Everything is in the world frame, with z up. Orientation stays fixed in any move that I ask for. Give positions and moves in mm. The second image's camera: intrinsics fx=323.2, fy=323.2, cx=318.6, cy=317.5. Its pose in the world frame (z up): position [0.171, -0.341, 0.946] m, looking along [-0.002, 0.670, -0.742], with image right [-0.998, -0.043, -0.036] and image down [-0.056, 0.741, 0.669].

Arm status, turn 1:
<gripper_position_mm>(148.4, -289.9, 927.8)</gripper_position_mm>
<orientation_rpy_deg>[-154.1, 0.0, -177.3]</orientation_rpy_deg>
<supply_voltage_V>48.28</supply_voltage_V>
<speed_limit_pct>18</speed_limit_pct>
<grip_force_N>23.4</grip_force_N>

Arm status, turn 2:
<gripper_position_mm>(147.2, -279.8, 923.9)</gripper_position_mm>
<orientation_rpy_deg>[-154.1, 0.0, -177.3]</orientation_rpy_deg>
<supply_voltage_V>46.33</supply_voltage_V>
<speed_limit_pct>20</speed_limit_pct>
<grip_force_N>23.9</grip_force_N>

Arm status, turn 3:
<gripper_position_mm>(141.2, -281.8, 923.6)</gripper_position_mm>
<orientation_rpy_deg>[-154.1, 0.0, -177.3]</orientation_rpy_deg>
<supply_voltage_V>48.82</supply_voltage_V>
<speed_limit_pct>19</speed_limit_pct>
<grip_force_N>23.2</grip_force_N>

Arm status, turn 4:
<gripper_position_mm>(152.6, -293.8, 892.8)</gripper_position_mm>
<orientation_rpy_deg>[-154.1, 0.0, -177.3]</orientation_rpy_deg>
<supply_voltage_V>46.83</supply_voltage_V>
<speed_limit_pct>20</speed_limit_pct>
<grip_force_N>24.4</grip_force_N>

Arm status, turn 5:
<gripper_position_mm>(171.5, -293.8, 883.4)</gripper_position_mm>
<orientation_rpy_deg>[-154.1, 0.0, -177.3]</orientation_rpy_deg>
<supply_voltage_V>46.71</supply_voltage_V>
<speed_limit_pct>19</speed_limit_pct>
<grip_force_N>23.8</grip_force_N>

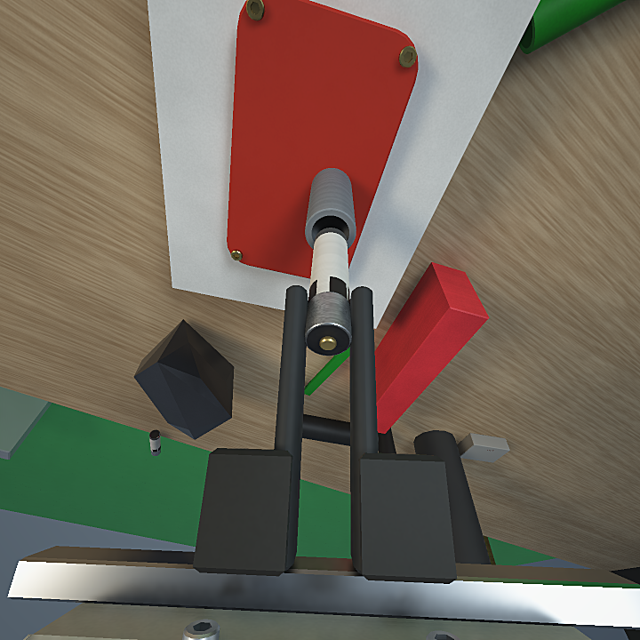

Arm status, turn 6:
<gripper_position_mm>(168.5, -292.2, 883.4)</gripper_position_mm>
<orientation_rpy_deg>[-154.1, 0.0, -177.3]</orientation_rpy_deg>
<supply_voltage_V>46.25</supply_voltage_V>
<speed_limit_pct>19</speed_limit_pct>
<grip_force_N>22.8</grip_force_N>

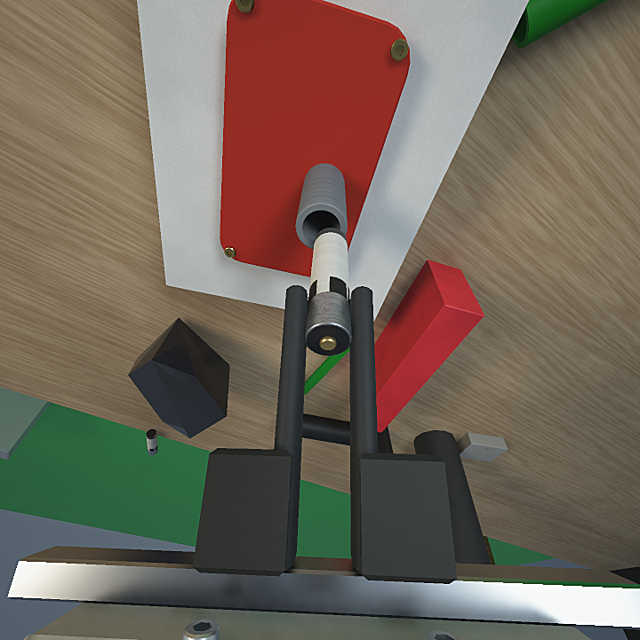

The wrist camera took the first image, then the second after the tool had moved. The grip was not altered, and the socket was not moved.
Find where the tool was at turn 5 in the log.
(171.5, -293.8, 883.4)
